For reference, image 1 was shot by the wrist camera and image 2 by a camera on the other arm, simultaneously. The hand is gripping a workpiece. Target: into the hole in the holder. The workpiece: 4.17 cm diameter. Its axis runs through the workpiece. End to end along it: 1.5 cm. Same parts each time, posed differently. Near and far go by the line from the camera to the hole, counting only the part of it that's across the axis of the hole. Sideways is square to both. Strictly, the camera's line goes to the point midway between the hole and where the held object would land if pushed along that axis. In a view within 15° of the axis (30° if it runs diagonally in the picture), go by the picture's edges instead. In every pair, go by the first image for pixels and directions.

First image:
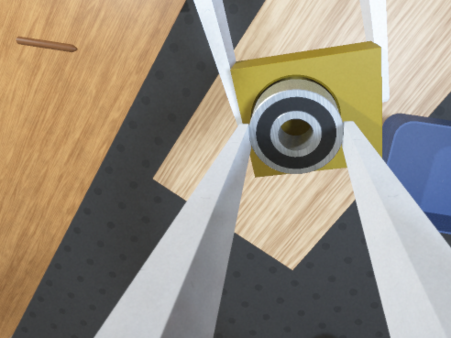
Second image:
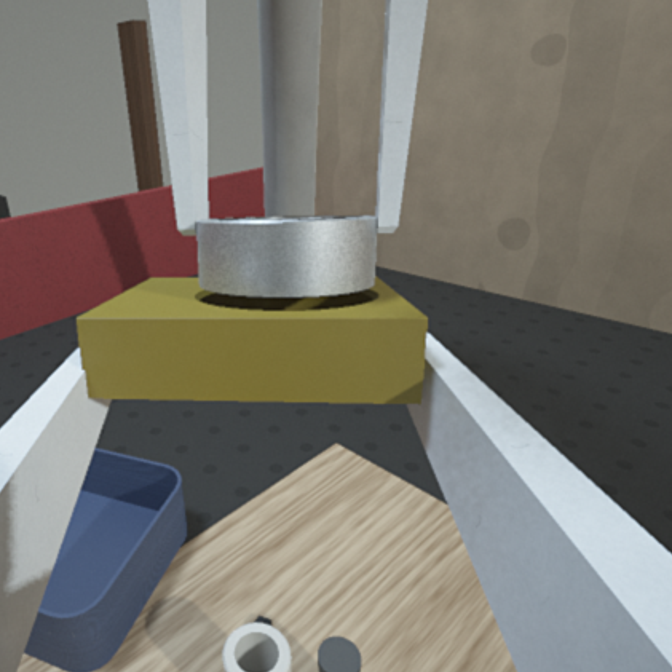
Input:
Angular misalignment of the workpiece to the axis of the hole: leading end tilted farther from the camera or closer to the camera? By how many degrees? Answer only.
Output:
0°

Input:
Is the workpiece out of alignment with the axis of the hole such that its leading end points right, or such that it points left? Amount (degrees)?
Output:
0°

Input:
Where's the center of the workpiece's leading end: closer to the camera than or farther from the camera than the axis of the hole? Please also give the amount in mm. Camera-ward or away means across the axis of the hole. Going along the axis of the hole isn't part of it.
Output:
0 mm

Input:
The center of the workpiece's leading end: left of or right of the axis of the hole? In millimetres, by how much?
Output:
0 mm
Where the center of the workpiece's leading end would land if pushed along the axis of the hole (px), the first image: (295, 118)

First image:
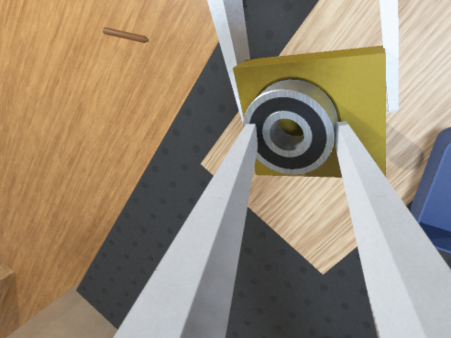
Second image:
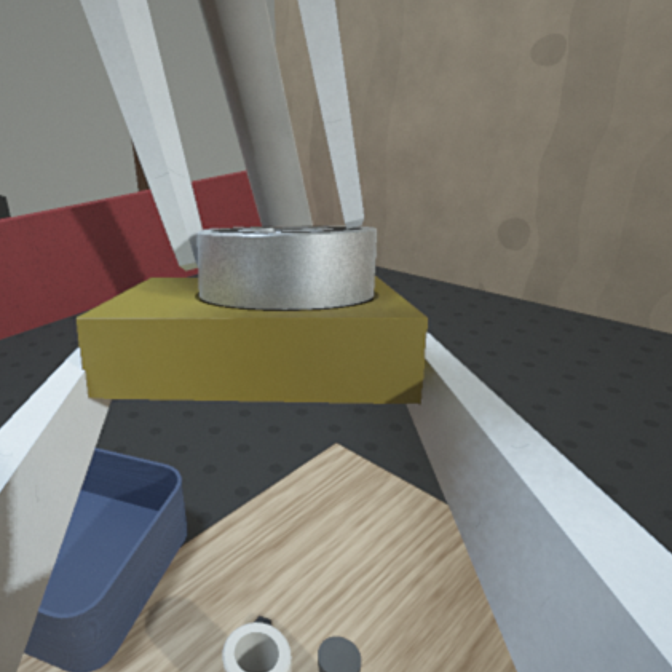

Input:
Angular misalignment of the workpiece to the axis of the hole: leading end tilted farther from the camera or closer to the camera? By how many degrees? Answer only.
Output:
0°

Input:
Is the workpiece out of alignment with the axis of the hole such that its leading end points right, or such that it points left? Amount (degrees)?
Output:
0°

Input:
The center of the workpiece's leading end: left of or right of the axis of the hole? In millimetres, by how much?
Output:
0 mm
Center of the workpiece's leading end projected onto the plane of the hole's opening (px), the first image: (294, 121)
